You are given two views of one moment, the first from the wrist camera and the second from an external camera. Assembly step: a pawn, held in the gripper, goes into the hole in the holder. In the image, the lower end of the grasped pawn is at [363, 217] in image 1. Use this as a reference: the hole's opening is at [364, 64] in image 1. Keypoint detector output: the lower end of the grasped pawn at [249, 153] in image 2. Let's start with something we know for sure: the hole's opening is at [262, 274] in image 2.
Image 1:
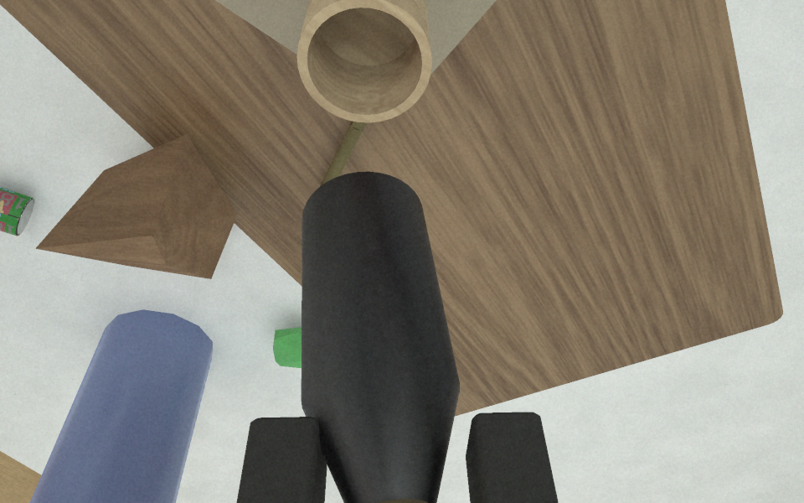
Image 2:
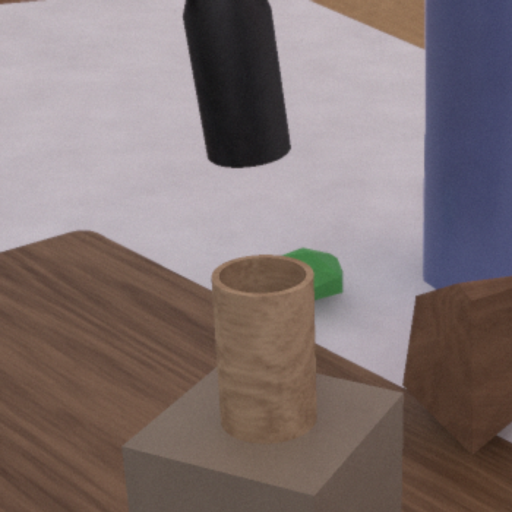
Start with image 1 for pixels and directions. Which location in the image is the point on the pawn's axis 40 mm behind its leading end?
[385, 435]
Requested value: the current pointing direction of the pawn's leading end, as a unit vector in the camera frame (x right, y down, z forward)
[-0.12, -0.71, 0.70]
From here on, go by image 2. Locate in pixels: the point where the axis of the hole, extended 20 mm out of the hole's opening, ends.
[259, 198]
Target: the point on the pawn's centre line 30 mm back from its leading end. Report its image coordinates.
[230, 32]
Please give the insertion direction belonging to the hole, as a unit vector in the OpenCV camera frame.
[-0.04, 0.89, 0.46]
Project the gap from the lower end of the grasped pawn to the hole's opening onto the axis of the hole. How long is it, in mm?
26.5 mm
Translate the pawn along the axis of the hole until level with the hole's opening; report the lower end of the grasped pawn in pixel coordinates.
[254, 252]
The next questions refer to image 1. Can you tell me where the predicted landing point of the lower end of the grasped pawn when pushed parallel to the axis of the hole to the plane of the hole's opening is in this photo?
[367, 130]
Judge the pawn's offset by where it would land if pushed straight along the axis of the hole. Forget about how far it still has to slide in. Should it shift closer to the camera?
Yes
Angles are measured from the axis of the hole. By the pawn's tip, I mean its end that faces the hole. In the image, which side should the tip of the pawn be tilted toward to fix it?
Right
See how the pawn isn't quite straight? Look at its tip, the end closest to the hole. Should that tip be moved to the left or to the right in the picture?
Right
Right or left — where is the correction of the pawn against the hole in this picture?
Left
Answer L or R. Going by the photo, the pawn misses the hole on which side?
R
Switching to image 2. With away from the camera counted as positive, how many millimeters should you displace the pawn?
-14.1 mm
